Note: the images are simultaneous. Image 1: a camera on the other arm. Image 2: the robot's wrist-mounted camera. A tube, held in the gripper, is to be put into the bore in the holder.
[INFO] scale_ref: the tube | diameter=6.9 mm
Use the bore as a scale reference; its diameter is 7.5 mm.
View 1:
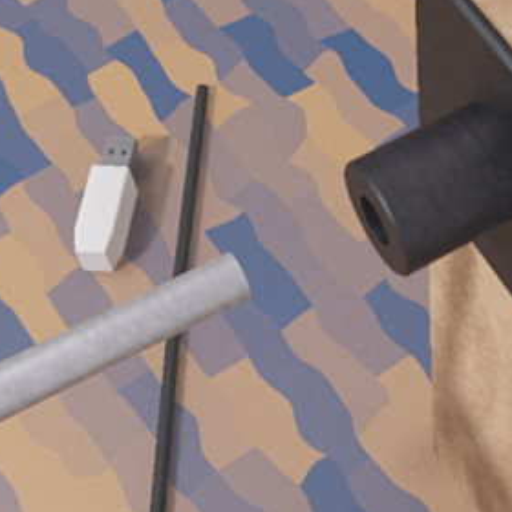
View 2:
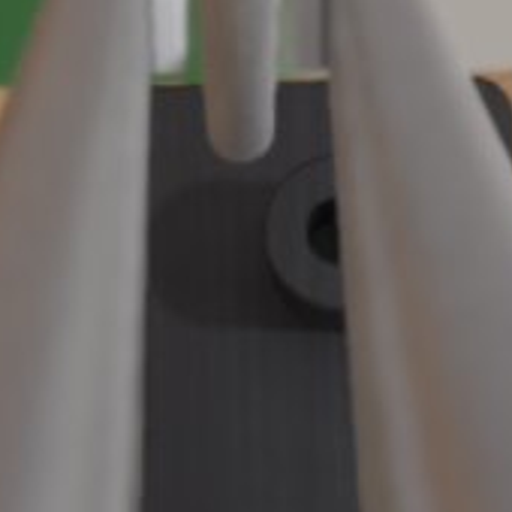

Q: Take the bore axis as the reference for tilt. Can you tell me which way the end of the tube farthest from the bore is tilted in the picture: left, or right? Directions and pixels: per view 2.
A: Right

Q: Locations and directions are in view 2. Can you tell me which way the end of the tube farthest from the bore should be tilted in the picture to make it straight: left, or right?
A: Left

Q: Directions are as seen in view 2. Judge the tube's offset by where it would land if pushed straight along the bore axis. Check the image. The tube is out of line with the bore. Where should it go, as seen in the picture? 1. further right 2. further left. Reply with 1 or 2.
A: 1

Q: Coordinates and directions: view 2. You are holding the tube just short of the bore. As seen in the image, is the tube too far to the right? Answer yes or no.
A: No

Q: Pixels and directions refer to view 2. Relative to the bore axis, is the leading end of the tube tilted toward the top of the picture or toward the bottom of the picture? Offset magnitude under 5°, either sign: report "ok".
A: ok

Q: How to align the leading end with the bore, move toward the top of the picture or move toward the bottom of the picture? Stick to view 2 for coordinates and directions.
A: down

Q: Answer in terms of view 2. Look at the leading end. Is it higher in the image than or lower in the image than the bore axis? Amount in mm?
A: 7.6 mm higher

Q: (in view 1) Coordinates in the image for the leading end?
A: (239, 274)

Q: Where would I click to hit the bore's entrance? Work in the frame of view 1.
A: (374, 221)

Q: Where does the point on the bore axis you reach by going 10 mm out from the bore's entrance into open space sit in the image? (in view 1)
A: (307, 255)

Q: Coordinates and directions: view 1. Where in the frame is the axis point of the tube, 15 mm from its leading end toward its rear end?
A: (137, 324)

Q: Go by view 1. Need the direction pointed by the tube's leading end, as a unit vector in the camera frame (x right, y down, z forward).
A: [0.85, -0.41, 0.33]

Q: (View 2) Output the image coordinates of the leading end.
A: (240, 129)

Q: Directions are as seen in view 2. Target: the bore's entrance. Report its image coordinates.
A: (339, 230)

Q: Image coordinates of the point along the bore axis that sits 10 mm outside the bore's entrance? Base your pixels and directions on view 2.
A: (338, 214)

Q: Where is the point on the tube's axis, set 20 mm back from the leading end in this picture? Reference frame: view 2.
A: (239, 84)

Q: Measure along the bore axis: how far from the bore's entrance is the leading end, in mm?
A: 17.3 mm

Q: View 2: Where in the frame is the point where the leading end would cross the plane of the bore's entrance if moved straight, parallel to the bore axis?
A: (248, 163)

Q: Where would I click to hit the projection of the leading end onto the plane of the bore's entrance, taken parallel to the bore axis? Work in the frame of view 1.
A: (349, 218)

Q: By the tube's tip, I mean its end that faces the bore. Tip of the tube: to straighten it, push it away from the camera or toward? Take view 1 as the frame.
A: Toward

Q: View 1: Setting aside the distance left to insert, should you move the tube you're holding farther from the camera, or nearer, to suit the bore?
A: Nearer

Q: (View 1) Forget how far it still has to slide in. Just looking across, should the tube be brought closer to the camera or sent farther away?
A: closer
